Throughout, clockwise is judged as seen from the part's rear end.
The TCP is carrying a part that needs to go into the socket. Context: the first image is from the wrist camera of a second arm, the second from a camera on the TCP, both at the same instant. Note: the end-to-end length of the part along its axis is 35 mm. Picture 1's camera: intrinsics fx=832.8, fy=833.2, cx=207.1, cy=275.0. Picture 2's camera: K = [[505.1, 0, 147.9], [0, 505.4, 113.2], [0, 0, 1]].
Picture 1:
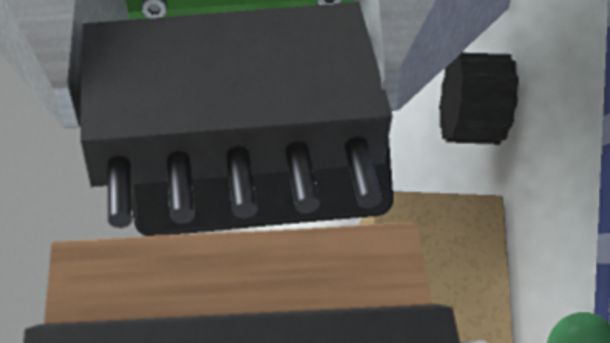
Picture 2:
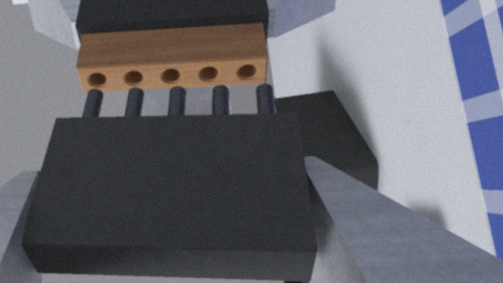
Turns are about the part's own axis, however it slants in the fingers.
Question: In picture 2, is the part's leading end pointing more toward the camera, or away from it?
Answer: Away
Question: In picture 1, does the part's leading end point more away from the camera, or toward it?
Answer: Toward
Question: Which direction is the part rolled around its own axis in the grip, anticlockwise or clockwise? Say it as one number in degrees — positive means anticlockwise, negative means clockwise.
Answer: +4
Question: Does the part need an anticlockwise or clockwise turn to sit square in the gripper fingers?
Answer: Clockwise
